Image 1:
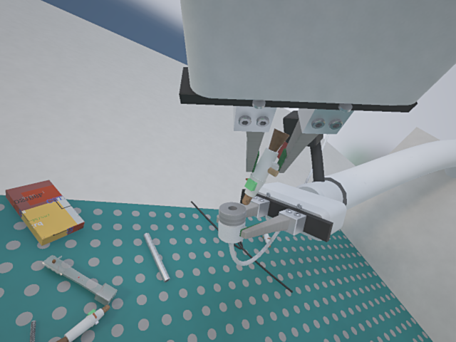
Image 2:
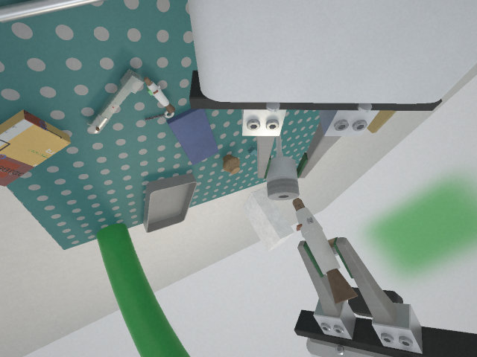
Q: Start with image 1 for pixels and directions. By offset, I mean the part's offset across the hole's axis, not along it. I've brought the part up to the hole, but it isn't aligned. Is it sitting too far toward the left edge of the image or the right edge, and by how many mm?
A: The right edge, 8.6 mm

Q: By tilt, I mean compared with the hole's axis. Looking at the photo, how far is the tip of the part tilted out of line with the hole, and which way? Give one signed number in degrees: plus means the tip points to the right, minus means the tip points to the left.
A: -21.8°

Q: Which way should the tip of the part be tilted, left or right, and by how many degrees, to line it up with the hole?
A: Right, 21.8 degrees

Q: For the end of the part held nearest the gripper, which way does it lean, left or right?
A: right

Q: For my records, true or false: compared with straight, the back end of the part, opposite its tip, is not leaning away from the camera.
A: False

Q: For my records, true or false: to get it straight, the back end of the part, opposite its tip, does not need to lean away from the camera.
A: True
